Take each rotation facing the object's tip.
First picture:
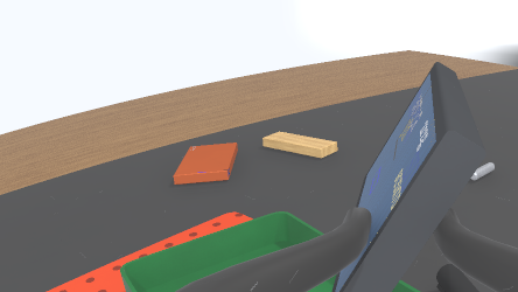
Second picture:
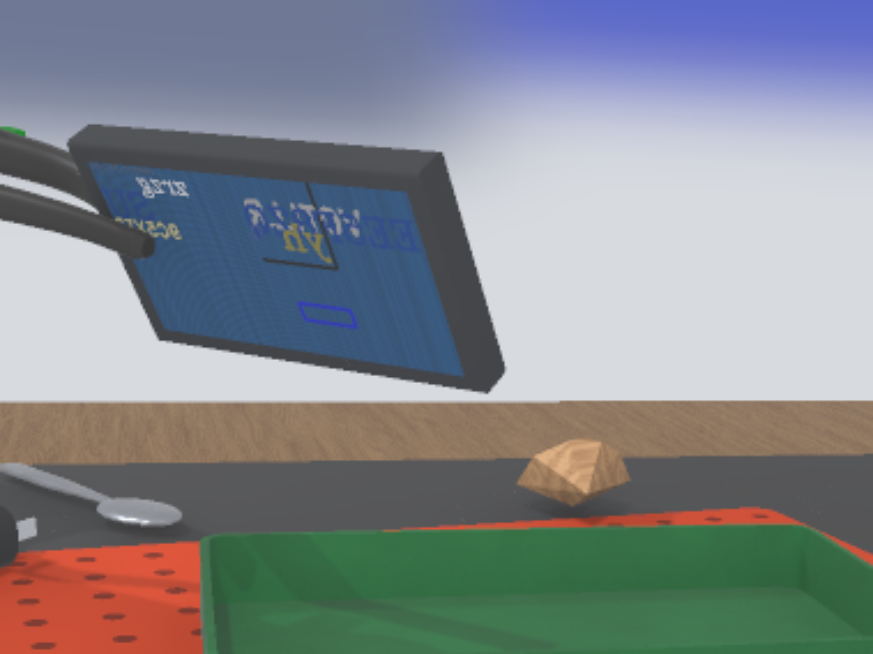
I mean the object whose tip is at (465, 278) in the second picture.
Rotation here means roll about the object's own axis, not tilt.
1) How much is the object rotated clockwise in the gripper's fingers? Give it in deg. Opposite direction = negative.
-31
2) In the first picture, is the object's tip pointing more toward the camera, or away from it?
Away
